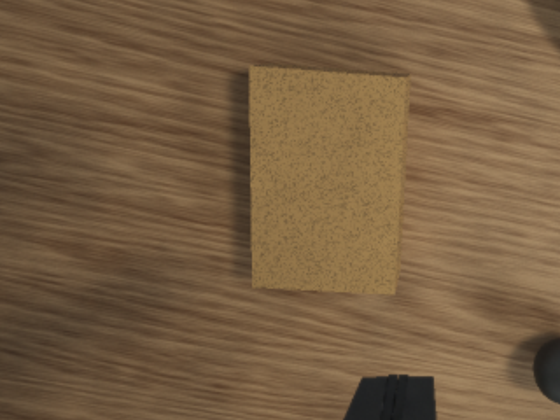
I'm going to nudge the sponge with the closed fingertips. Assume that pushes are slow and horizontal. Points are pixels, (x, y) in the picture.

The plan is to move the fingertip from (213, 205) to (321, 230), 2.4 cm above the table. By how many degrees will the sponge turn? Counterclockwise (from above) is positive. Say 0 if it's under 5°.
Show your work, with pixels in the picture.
In the picture, it goes mostly right.
The center of mass is at (332, 178). Projected to the push's height, it's at (328, 183).
The push's line passes below the center of mass.
Pushing right, below the center of mass, turns it counterclockwise.
Answer: 28
